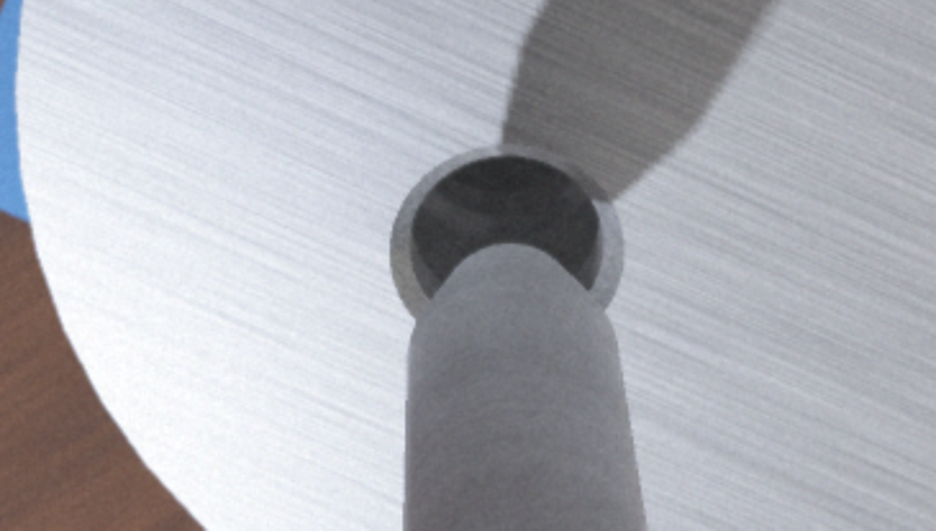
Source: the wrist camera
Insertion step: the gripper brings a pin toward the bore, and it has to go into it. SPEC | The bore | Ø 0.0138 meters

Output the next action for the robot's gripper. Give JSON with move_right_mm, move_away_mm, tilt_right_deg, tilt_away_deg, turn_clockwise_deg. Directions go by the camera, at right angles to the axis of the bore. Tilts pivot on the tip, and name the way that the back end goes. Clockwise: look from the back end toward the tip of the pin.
{"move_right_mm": 0.0, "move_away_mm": -0.1, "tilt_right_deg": 0, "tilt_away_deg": 0, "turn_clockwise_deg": 0}
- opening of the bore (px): [506, 254]
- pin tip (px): [509, 305]
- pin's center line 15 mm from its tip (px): [516, 414]
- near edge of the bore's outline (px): [502, 163]
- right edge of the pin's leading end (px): [575, 301]
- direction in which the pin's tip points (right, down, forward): [0.00, -0.29, 0.96]
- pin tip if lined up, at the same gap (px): [509, 303]
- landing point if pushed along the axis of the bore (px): [506, 255]
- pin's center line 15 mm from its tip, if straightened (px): [514, 414]
